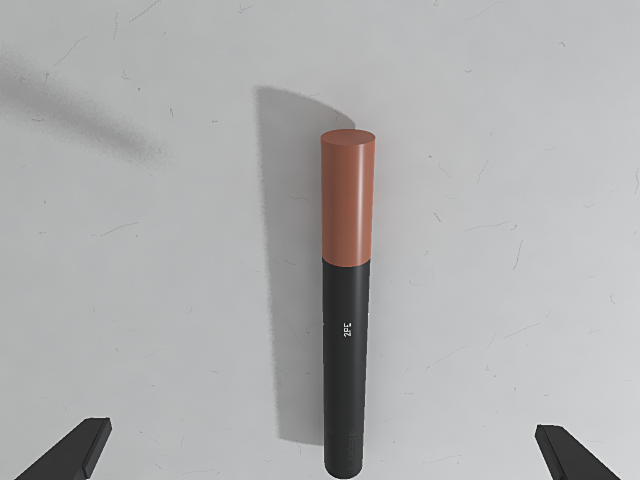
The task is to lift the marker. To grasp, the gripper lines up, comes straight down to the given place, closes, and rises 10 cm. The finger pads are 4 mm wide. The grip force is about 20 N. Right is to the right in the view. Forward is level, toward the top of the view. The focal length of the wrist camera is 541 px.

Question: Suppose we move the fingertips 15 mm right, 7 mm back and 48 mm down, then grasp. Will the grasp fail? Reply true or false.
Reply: true

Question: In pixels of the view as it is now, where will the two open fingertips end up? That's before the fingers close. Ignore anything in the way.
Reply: (209, 329) and (527, 334)
